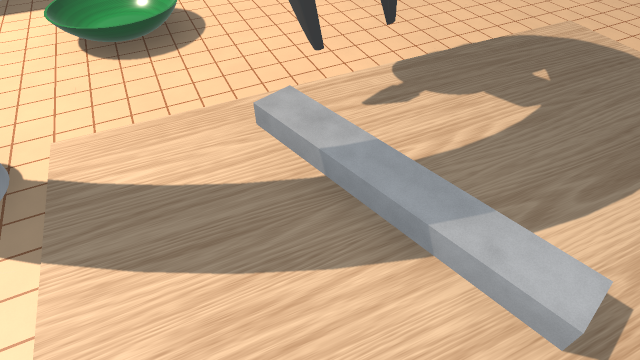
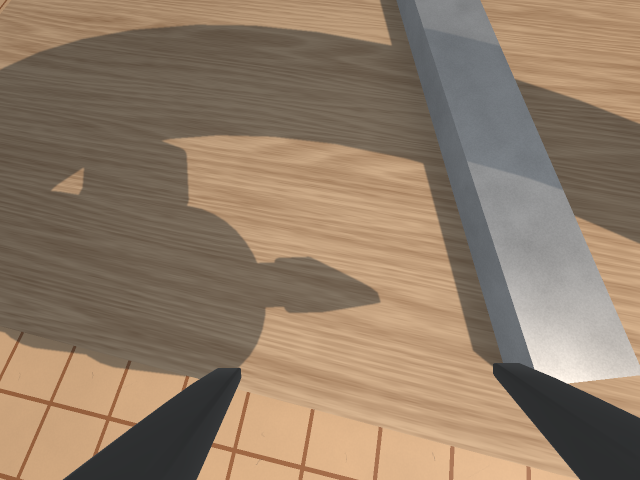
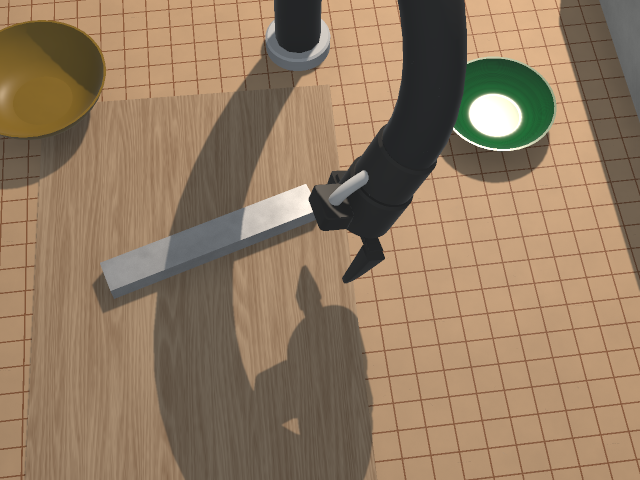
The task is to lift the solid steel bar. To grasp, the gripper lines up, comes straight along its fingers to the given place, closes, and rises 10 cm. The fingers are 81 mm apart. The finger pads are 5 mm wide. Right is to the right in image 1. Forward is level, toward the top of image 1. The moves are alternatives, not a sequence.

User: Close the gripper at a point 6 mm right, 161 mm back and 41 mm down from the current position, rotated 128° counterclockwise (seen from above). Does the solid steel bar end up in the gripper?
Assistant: No

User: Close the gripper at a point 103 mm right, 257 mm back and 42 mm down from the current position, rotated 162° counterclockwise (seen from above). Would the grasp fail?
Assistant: Yes

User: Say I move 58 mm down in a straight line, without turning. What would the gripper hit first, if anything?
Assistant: The table

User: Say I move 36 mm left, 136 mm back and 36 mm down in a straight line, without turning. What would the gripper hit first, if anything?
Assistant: The solid steel bar

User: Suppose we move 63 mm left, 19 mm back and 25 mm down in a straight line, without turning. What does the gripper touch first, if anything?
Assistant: Nothing
